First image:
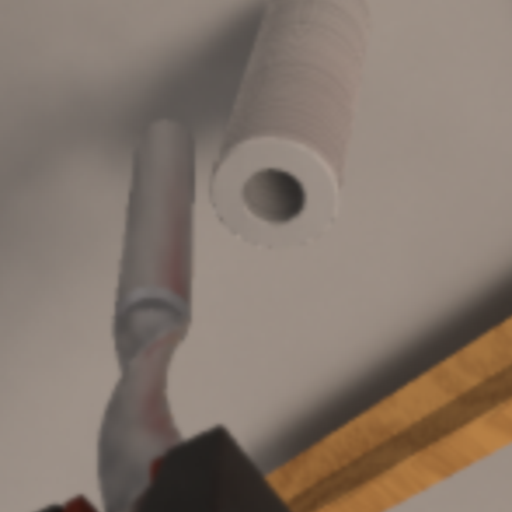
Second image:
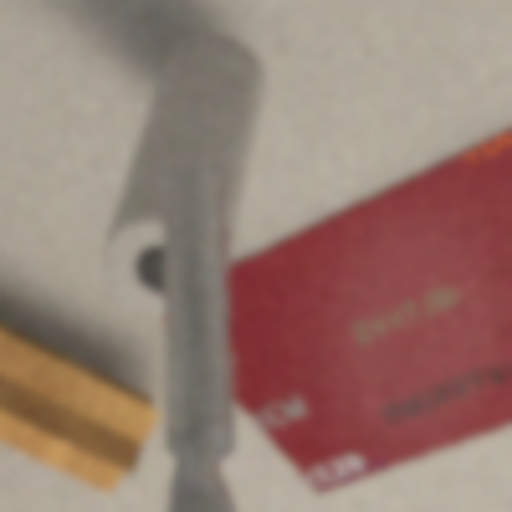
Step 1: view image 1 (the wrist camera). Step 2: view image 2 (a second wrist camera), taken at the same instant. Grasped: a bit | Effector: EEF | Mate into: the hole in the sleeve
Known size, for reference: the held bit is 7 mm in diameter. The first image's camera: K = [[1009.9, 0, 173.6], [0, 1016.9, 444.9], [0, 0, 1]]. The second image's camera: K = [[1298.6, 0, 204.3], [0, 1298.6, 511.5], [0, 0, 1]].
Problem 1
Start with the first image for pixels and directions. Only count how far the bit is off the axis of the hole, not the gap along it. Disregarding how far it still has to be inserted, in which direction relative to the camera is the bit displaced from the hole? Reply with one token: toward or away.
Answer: toward

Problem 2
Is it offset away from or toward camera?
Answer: Toward

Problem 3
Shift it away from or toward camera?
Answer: Away

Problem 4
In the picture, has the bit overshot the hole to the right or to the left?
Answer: It has overshot to the left.

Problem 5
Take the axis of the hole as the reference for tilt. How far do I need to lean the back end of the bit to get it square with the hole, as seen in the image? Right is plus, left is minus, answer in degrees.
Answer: -8°

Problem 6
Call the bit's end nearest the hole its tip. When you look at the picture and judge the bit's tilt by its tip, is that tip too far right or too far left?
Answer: The tip is too far left.

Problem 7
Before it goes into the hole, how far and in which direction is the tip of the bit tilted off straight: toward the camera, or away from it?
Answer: 11° away from the camera
